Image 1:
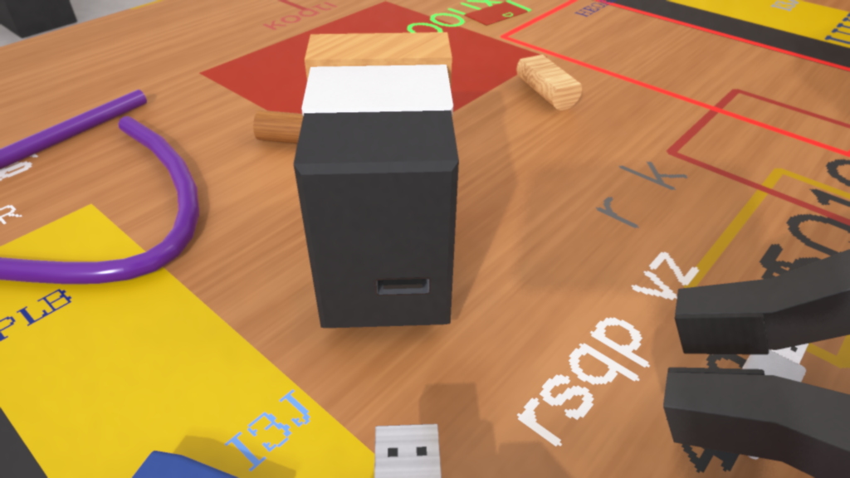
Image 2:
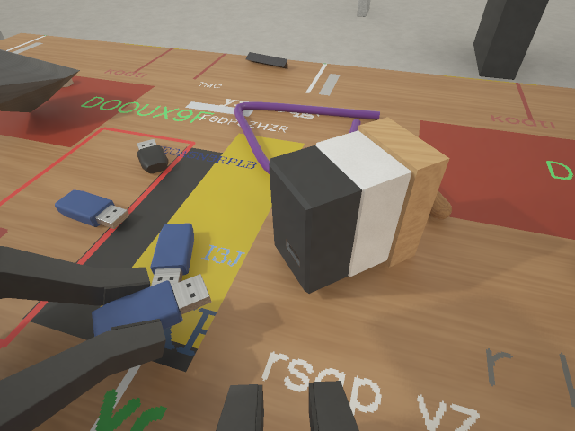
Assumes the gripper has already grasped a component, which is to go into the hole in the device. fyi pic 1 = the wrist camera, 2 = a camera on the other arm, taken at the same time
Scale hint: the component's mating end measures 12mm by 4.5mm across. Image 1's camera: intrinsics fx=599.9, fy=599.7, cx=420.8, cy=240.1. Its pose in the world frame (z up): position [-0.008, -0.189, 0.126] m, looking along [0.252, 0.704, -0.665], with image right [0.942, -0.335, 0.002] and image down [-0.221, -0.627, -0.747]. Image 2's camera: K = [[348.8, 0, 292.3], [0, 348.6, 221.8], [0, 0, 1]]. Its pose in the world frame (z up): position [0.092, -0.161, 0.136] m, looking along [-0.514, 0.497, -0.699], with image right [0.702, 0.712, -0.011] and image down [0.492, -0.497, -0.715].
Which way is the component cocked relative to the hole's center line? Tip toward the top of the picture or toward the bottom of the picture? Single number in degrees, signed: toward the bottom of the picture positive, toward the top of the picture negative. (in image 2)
0

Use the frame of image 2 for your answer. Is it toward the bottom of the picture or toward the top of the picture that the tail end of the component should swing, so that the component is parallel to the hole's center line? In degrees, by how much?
0°
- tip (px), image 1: [406, 430]
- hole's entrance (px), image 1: [402, 286]
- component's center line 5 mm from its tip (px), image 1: [407, 454]
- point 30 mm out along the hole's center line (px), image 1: [405, 392]
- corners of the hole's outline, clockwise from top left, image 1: [376, 279], [428, 278], [428, 293], [377, 294]
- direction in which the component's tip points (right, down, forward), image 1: [-0.04, -0.67, 0.74]
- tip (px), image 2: [206, 287]
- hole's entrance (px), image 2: [292, 252]
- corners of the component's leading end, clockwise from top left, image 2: [200, 273], [209, 295], [211, 302], [202, 280]
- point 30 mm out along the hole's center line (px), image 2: [226, 279]
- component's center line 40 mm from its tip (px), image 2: [98, 331]
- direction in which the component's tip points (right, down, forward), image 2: [0.89, -0.33, 0.32]
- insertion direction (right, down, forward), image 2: [0.89, -0.33, 0.32]
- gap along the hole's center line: 38.6 mm
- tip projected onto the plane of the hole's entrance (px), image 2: [292, 252]
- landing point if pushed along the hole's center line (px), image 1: [402, 286]
